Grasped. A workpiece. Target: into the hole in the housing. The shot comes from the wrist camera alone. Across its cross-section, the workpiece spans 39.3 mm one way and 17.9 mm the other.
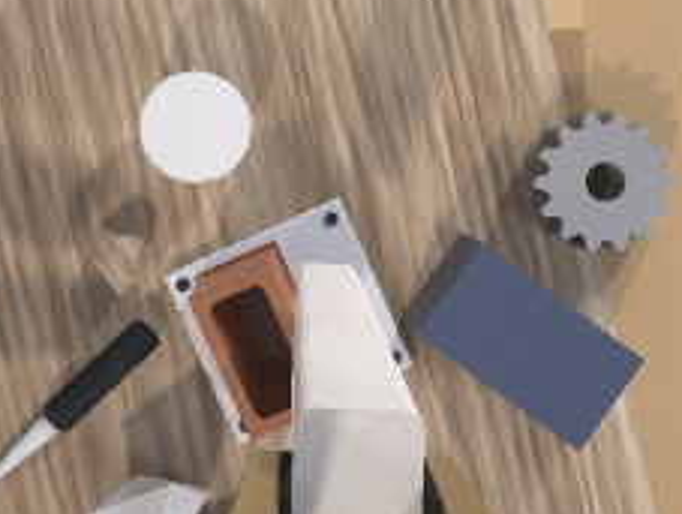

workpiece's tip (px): [323, 328]
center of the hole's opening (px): [260, 352]
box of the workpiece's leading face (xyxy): [291, 262, 355, 395]
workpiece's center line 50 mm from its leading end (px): [329, 371]
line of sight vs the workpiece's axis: 11.8°
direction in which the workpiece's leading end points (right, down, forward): [-0.02, 0.00, 1.00]
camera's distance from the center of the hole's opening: 28.9 cm
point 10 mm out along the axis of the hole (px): [258, 359]
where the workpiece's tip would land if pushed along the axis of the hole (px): [322, 320]
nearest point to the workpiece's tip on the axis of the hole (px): [258, 361]
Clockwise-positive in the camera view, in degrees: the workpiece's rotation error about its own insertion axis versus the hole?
26.4°
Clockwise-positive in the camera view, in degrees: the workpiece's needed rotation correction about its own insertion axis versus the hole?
-26.4°
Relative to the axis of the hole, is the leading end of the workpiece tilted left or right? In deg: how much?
0.0°
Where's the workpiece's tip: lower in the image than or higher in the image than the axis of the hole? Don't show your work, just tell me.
higher
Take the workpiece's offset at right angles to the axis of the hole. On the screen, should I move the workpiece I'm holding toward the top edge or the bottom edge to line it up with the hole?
bottom
